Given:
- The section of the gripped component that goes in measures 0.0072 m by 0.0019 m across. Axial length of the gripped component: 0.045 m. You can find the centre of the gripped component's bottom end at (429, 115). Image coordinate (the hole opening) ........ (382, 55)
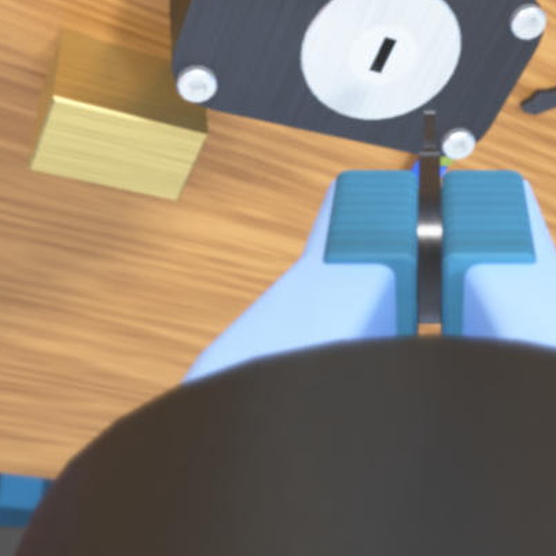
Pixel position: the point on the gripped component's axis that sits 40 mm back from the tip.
(429, 262)
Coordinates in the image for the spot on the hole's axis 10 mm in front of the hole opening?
(394, 85)
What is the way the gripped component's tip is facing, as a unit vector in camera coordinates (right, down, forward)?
[0.00, -0.50, 0.86]
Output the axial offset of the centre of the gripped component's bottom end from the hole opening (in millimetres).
20 mm
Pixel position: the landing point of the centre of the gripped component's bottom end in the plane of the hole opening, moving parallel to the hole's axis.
(403, 51)
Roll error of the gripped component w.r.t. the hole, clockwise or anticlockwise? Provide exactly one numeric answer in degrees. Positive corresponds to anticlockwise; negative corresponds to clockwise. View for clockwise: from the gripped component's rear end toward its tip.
25
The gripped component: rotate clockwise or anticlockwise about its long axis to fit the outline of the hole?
Clockwise
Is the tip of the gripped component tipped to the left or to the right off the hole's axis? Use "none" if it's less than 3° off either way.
Right
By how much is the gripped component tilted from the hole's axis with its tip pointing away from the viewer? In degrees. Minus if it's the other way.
13
